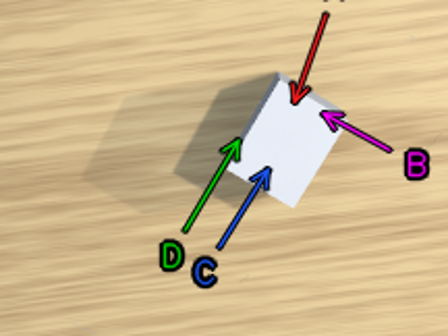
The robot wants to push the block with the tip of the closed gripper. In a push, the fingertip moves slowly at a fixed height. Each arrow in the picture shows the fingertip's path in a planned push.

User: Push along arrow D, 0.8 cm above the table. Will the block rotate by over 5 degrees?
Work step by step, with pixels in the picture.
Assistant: The push goes from [185, 230] to [238, 141].
In the picture, it goes mostly up.
The center of mass is at [285, 137].
The push's line passes left of the center of mass.
Pushing up, left of the center of mass, turns it clockwise.
Answer: Yes.
